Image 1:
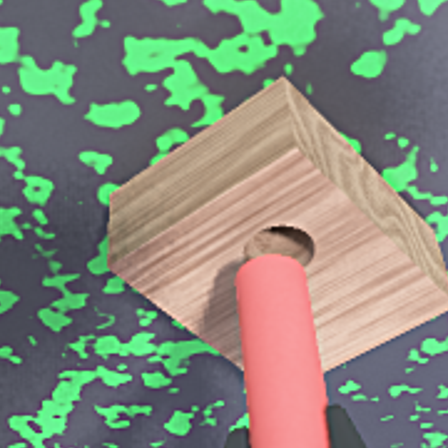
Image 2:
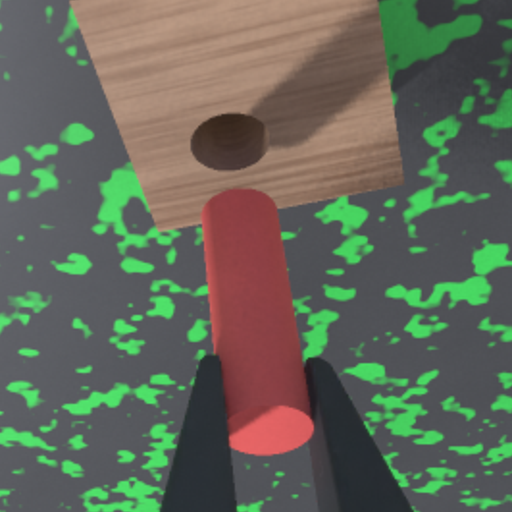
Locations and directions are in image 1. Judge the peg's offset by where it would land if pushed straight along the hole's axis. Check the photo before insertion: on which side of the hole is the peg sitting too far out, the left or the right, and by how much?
The left, 1.8 mm

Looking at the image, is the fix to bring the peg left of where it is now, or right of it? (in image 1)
The fix is to bring it right.

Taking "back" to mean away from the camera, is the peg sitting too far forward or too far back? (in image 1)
too far forward
